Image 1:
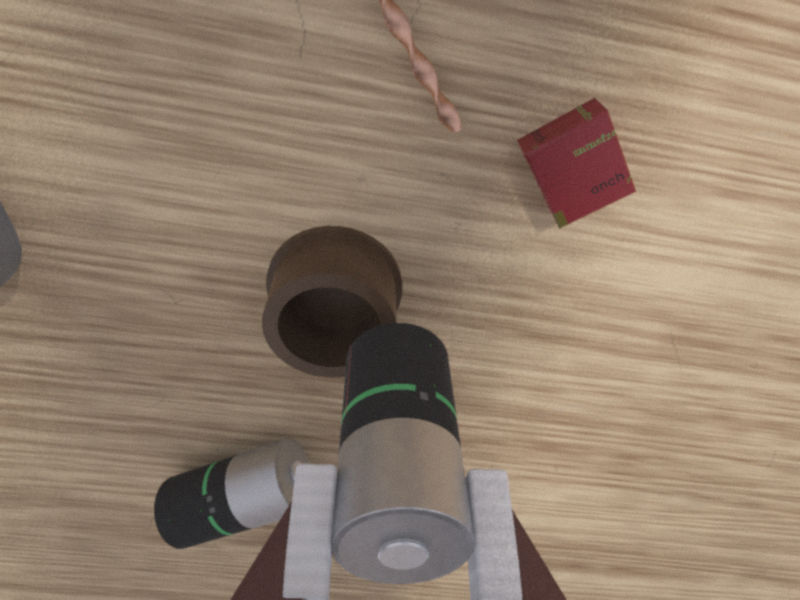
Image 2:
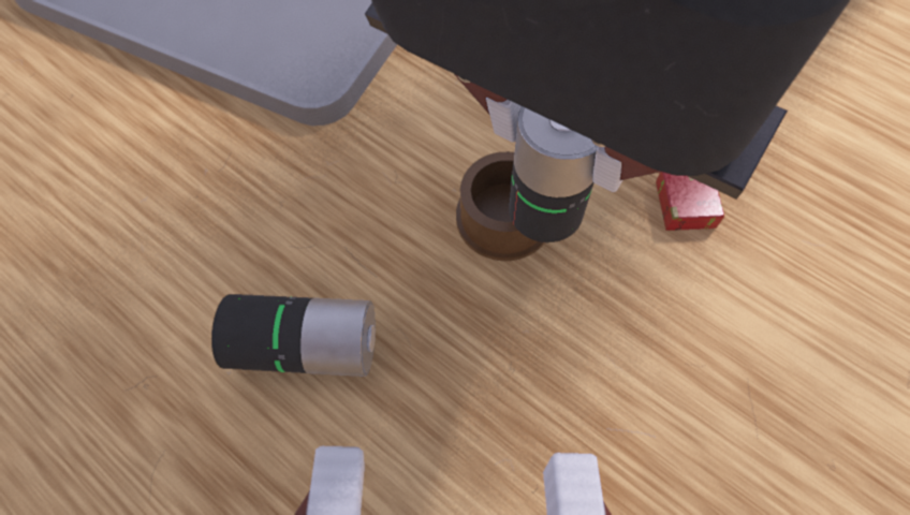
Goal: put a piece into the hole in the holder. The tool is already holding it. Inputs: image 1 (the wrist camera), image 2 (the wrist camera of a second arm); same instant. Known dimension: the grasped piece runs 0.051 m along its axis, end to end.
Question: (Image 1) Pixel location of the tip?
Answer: (397, 361)
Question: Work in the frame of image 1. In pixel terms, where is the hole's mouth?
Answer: (329, 329)
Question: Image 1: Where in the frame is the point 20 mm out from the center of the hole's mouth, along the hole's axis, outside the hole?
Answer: (322, 385)
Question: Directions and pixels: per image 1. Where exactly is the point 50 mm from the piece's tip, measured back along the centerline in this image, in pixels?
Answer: (403, 550)
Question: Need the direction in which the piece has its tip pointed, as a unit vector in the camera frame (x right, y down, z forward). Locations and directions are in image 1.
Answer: [-0.02, -0.60, 0.80]
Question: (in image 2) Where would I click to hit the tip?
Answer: (546, 210)
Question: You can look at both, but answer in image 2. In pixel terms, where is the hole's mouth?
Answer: (506, 190)
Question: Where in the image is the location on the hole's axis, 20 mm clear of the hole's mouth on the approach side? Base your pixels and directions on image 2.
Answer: (509, 159)
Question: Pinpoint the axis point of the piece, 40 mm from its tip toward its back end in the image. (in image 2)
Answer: (560, 141)
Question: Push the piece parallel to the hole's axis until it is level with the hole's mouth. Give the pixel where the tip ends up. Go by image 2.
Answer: (544, 220)
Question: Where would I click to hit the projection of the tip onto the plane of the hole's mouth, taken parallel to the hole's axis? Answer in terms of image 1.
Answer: (397, 343)
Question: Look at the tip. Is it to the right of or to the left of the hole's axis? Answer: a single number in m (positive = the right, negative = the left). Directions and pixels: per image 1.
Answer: 0.0177
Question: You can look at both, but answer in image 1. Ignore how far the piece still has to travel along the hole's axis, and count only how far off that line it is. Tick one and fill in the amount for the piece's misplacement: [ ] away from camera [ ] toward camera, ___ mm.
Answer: Away from camera, 3.8 mm
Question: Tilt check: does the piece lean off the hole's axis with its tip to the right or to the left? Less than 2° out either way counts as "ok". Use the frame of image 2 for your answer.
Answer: ok
